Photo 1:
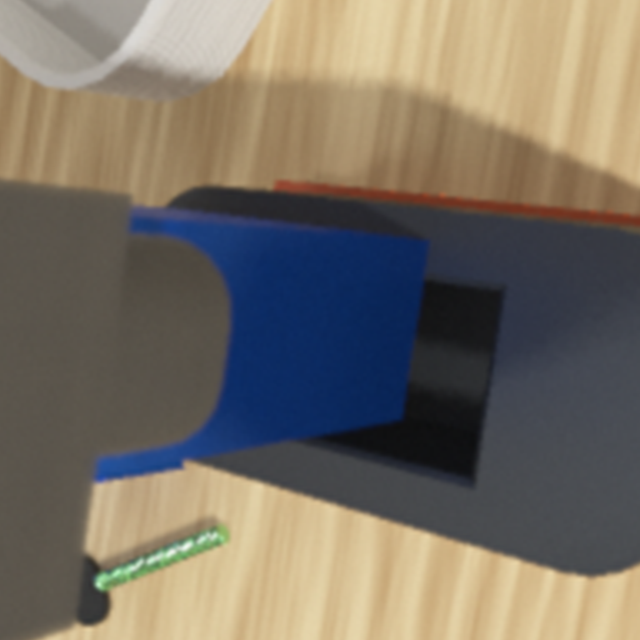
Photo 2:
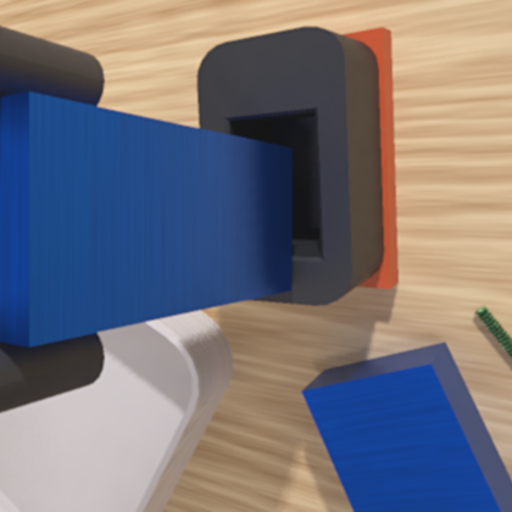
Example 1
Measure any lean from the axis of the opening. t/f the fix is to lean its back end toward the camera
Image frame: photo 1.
false
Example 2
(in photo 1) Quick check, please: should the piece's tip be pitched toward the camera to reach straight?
Yes
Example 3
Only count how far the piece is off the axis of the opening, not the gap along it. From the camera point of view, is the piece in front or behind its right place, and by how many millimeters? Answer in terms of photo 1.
Behind, 8 mm
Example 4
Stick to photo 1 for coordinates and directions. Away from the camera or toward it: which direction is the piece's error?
Away from the camera.
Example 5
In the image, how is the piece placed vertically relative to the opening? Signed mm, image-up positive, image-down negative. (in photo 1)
+8 mm
